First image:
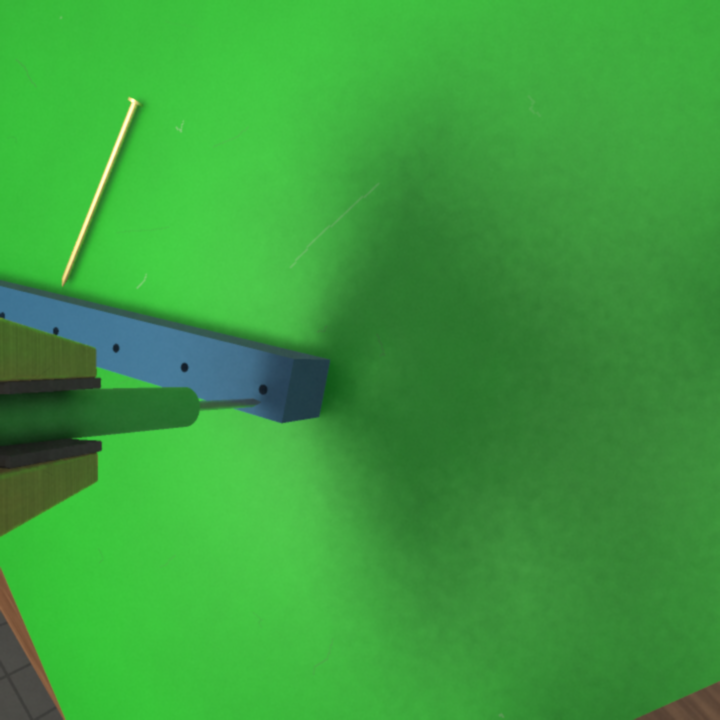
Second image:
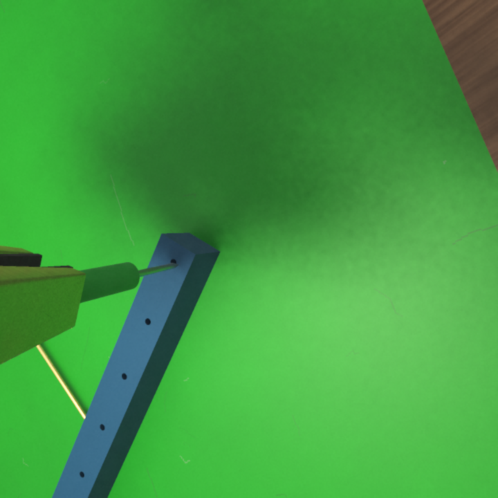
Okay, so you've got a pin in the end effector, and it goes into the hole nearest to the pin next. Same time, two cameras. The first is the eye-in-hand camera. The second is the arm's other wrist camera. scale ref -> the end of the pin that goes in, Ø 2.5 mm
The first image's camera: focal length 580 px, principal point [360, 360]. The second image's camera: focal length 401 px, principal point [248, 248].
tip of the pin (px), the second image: [178, 264]
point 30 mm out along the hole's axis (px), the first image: [192, 394]
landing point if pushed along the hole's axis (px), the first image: [263, 401]
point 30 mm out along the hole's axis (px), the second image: [124, 269]
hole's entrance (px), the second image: [173, 262]

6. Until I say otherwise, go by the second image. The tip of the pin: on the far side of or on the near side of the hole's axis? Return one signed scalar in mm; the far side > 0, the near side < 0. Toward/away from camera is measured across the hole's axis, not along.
-3.3

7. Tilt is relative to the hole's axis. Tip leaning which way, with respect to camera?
Toward the camera.

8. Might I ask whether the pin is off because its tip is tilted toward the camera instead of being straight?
Yes

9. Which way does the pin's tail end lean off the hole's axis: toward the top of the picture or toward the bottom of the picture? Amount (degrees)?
down, 2.5 degrees

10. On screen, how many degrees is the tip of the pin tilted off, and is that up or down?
2.5°, up
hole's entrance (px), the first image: [263, 389]
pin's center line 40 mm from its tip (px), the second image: [106, 280]
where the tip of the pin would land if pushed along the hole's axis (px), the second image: [180, 264]
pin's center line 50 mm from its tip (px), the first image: [112, 411]
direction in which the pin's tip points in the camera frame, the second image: [0.43, -0.10, 0.90]
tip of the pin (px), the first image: [260, 402]
